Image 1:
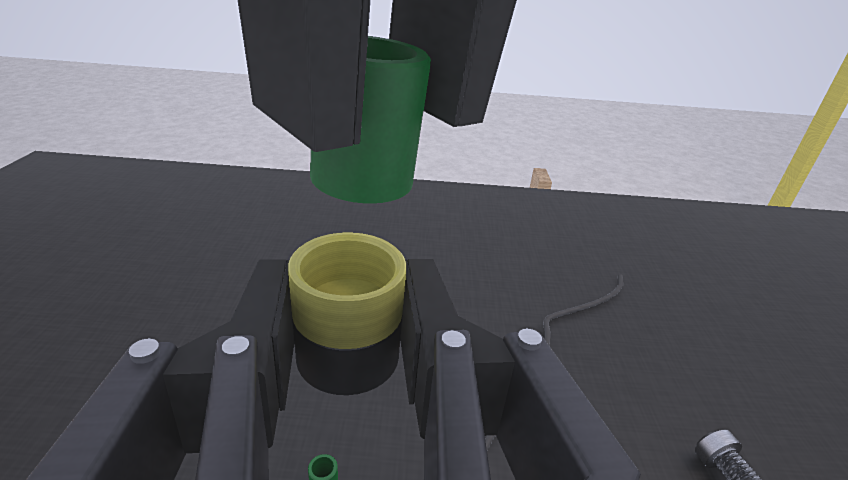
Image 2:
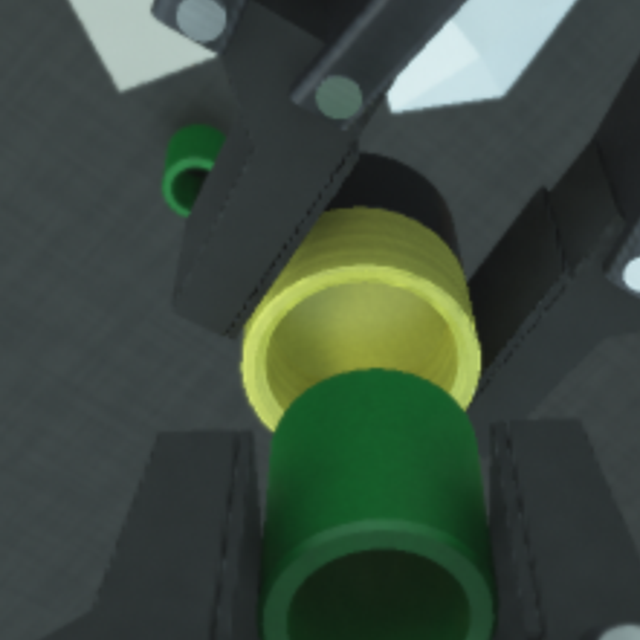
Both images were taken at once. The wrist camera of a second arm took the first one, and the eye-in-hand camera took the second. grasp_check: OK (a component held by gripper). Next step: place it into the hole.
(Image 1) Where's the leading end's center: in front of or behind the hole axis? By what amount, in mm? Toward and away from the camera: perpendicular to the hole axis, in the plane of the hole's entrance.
in front, 4.8 mm
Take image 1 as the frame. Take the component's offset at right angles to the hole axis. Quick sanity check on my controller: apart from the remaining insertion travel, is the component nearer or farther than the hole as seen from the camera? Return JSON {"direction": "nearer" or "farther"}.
{"direction": "nearer"}
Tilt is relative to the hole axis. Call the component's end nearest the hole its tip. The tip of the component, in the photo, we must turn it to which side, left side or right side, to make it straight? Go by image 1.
right
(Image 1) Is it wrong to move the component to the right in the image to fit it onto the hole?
Yes
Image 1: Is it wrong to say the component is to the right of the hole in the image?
No
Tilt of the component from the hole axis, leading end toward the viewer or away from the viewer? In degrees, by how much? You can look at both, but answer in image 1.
away, 2°
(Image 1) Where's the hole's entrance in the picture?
[348, 262]
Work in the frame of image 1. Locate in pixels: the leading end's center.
[362, 177]
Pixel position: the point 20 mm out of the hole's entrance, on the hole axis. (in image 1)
[348, 183]
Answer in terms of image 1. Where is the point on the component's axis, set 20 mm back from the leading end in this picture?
[370, 74]
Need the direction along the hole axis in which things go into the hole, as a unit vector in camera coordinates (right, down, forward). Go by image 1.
[-0.08, 0.84, 0.54]
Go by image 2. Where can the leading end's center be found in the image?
[374, 456]
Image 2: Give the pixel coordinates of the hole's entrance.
[363, 370]
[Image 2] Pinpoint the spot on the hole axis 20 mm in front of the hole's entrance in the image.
[371, 478]
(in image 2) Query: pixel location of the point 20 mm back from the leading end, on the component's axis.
[378, 587]
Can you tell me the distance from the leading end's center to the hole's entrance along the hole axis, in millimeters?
23.7 mm
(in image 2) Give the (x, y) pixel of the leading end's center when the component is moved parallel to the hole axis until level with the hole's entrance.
[365, 329]
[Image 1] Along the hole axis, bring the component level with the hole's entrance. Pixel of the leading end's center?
[360, 274]
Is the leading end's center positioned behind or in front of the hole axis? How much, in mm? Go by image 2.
in front, 5.5 mm
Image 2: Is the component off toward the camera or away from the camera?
toward the camera
